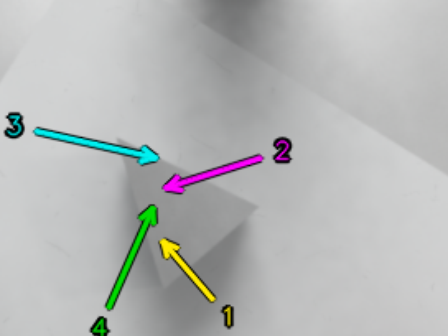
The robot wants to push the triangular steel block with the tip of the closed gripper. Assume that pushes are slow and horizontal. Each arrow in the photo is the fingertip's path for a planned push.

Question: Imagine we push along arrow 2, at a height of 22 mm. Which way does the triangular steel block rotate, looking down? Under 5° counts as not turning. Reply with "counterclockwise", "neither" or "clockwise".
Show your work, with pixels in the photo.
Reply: The push goes from (260, 158) to (166, 187).
In the photo, it goes mostly left.
The center of mass is at (179, 214).
The push's line passes above the center of mass.
Pushing left, above the center of mass, turns it counterclockwise.
Answer: counterclockwise
